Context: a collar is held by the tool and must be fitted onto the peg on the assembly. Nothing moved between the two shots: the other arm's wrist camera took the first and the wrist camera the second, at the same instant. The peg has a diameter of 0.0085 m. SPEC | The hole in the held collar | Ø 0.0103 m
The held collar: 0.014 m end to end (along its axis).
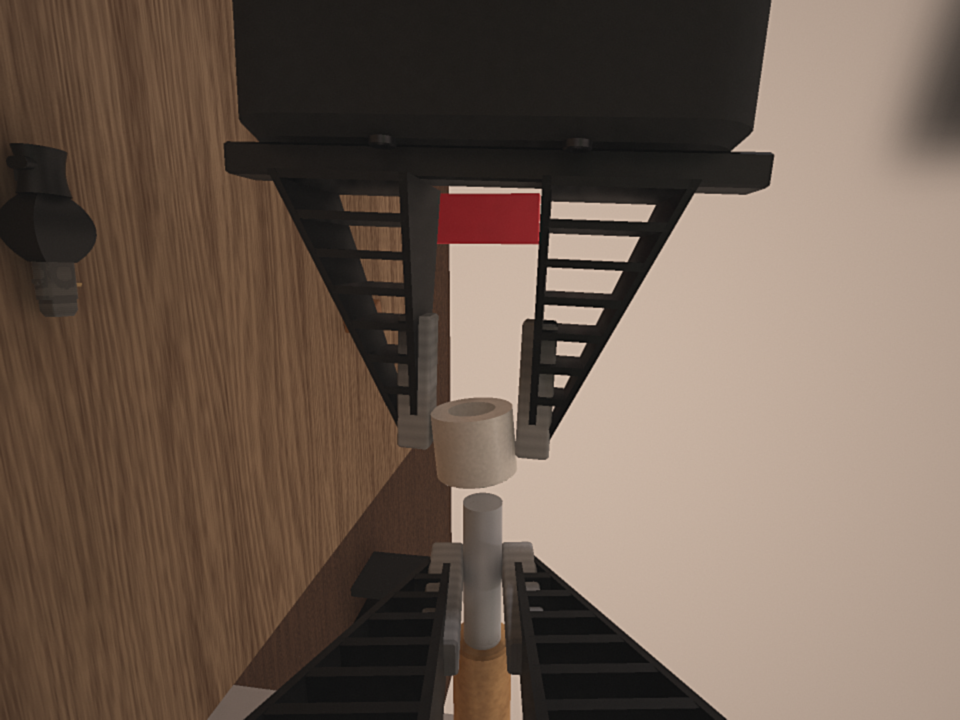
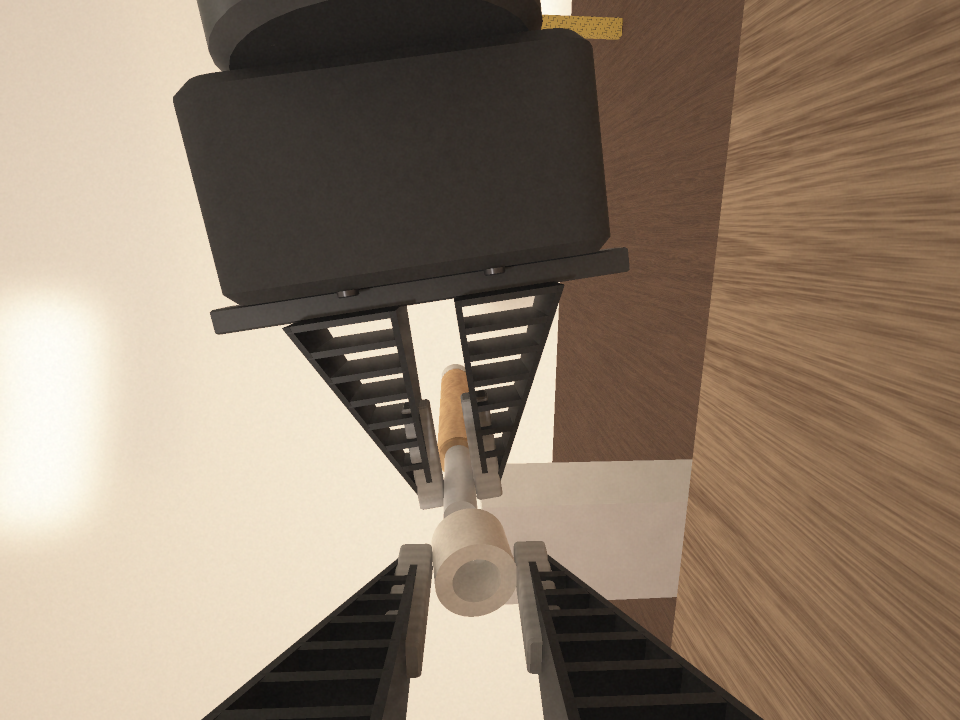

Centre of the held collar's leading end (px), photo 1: [477, 471]
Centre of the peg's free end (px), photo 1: [482, 501]
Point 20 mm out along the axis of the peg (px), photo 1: [483, 411]
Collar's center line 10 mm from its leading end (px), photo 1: [473, 427]
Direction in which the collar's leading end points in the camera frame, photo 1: [0.08, 0.98, 0.19]
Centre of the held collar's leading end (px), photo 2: [468, 541]
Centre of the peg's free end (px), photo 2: [460, 516]
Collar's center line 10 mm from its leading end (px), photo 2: [474, 568]
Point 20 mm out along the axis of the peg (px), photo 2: [462, 570]
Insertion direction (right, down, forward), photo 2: [-0.08, -0.24, 0.97]
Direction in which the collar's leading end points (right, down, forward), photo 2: [-0.17, -0.24, 0.96]
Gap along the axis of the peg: 5.5 mm
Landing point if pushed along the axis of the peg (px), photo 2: [467, 527]
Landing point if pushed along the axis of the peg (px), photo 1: [477, 494]
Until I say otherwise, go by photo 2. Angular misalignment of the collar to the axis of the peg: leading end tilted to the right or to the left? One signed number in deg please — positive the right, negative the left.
-5
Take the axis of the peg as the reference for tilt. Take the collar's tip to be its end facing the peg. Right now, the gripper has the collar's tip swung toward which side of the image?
Left
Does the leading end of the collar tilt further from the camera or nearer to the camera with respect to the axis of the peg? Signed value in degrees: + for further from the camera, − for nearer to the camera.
0
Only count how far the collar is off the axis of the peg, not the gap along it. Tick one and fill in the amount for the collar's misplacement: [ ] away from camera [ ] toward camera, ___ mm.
Away from camera, 3.2 mm
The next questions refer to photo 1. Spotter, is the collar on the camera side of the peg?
No
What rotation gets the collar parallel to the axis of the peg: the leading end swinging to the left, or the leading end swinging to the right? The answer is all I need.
Left
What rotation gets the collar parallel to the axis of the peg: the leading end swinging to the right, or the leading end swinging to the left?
Left
